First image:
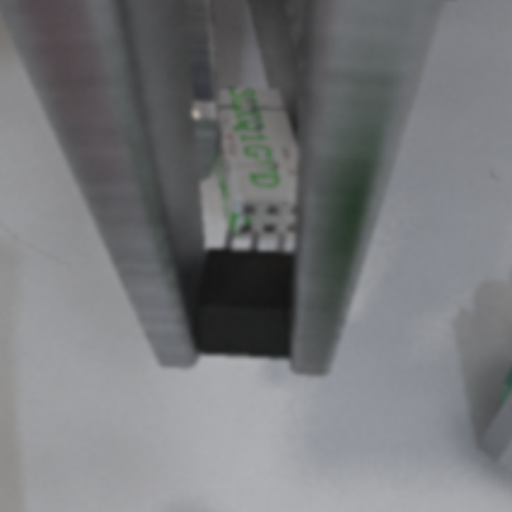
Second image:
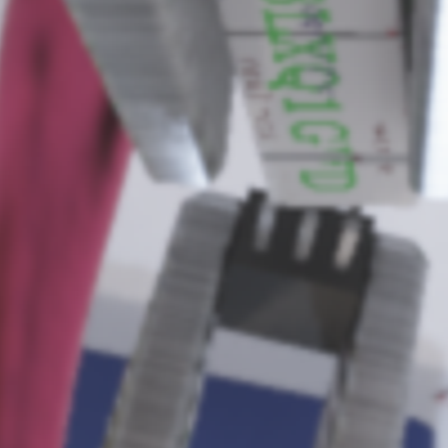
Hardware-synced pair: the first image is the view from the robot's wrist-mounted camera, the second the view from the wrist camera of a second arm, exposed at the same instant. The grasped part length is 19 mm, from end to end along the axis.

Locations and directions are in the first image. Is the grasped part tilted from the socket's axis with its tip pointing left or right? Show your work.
Tip at (256, 244)
10 mm back along its center line: (249, 288)
If it were straight, that would be at (267, 294)
The difference has a component of 15.4 px left
At about 7.75 px/mm, that's 15.4 / 7.75 = 2.0 mm
Its tail end leans asin(2.0 / 10) = 12° that way, so its tip points right
Answer: Right
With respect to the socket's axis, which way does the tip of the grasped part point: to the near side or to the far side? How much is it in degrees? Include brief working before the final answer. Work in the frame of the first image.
Tip at (256, 244)
10 mm back along its center line: (249, 288)
If it were straight, that would be at (267, 294)
The difference has a component of 8.1 px to the near side
At about 5.33 px/mm, that's 8.1 / 5.33 = 1.5 mm
Its tail end leans asin(1.5 / 10) = 9° that way, so its tip points to the far side
Answer: Far side, 9°
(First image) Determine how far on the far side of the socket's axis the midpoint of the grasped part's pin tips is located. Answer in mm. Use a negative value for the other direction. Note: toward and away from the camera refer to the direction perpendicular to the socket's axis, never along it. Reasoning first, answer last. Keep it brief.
The first image: tip at (256, 244), socket at (271, 220)
The second image: tip at (315, 198), socket at (347, 162)
Let g be the gap along the axis, d the offset away from the first image's camera, and s the offset to the right in the first image
s ≈ -2.8 mm
In the first image it looks 2.7 mm out along the axis: 0.66 g + 0.75 d + 0.01 s = 2.7
In the second image it looks 2.5 mm out along the axis: 0.49 g - 0.75 d + 0.44 s = 2.5
Solving: g = 5.6 mm, d = -1.3 mm
Answer: -1.3
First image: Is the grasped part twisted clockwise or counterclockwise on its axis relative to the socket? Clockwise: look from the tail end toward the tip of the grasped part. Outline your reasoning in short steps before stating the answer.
Across its tip, its midline runs from (226, 243) to (285, 246)
Matched to the socket, that would run from (227, 240) to (285, 249)
So it's rolled about 7° counterclockwise
Answer: Counterclockwise
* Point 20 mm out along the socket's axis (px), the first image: (295, 319)
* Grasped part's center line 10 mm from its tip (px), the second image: (298, 257)
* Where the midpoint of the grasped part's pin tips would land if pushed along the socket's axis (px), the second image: (308, 165)
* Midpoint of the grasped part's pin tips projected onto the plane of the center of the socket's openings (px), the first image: (250, 218)
